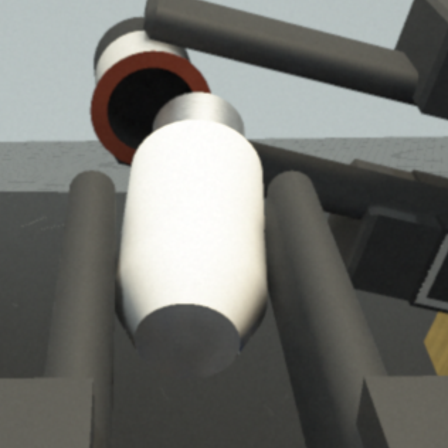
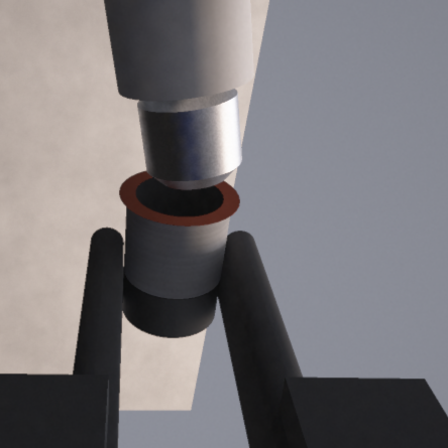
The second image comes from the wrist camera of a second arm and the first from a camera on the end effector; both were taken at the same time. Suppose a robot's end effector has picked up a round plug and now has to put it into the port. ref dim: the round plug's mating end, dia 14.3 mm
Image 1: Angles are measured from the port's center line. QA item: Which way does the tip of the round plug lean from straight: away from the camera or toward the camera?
The tip leans 6° toward the camera.
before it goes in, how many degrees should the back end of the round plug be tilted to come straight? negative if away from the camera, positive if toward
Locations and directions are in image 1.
+6°
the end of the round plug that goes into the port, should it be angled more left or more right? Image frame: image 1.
left
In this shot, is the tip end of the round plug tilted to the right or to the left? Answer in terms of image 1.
It's tilted to the right.
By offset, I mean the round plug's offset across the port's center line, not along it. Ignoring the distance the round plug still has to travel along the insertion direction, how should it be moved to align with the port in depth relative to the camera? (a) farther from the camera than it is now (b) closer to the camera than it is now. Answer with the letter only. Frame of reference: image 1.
b
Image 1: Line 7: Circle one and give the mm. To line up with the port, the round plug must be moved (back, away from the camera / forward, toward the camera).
Forward, toward the camera, 2 mm
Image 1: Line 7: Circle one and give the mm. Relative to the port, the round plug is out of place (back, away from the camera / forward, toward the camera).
Back, away from the camera, 2 mm
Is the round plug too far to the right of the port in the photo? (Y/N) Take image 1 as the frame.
Y
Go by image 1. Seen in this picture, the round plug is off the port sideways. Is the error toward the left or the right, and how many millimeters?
Toward the right, 7 mm
